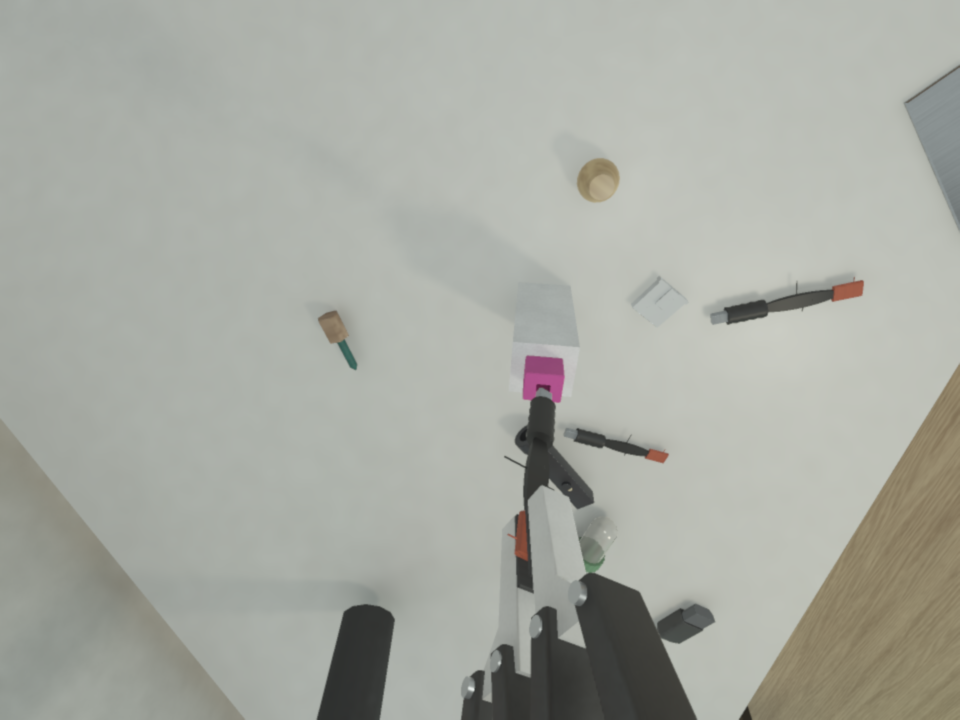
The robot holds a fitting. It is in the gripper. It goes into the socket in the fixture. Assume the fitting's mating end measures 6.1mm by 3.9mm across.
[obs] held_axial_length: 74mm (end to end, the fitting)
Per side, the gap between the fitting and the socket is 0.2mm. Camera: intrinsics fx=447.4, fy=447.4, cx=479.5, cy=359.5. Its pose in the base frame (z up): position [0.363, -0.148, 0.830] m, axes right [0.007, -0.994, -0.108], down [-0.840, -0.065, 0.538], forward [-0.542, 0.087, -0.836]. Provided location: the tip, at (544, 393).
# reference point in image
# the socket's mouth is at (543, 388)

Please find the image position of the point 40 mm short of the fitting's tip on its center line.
(537, 466)
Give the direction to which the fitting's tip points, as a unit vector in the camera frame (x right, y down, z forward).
[0.17, -0.56, 0.81]
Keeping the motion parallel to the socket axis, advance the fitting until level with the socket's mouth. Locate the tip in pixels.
(543, 377)
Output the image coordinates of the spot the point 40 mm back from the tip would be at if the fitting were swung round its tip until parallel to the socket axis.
(545, 463)
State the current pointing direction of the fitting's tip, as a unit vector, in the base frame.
[0.04, -0.06, -1.00]
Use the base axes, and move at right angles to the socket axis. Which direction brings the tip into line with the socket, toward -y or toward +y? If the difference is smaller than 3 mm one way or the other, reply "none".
none
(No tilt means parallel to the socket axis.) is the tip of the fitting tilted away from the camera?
no
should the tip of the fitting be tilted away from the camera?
yes
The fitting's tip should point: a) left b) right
a
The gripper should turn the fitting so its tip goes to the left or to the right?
So the tip goes to the left.
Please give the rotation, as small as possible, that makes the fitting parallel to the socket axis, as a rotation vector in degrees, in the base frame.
[4, 2, 0]
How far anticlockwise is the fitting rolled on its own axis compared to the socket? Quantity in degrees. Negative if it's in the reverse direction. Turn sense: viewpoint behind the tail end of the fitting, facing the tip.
-27
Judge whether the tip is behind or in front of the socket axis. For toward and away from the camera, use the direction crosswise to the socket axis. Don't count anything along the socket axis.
In front
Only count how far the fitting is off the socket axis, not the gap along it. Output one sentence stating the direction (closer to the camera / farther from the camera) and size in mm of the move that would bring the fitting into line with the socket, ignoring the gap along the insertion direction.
Move it 5.9 mm farther from the camera.
